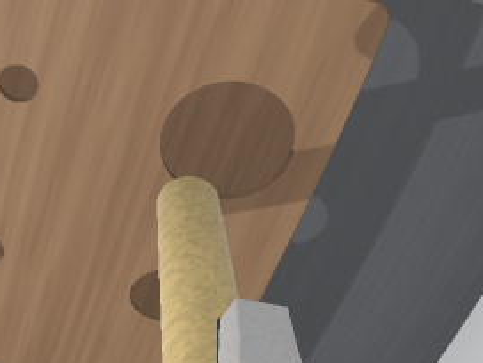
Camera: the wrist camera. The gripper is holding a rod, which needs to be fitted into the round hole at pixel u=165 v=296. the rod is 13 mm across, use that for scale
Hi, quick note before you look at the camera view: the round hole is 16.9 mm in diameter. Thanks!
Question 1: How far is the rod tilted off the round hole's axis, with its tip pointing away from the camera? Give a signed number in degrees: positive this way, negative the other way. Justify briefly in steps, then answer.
If it were straight, the rod would be seen about 35° from end-on
It's seen about 30° from end-on
Its tail end leans 35 - 30 = 5° towards the camera, so its tip points away from the camera
Answer: 5
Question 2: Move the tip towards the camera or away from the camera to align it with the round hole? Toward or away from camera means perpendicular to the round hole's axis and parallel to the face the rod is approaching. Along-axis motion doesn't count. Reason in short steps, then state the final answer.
Tip at (187, 199), round hole at (165, 296)
Gap along the axis ≈ 1.8 mm
Pushed straight in, it lands at (187, 195)
Its miss has a component of 99.4 px towards the camera
Scale that way ≈ 3.38 px/mm
Offset = 99.4 / 3.38 = 29.4 mm
Answer: Away
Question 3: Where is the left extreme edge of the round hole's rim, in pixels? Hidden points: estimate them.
(129, 297)
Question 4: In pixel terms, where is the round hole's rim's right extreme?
(201, 294)
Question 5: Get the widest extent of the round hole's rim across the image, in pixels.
71 px
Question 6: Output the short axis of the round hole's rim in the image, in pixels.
50 px
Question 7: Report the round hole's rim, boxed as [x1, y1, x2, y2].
[129, 270, 201, 320]
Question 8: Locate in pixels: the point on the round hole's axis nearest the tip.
(165, 301)
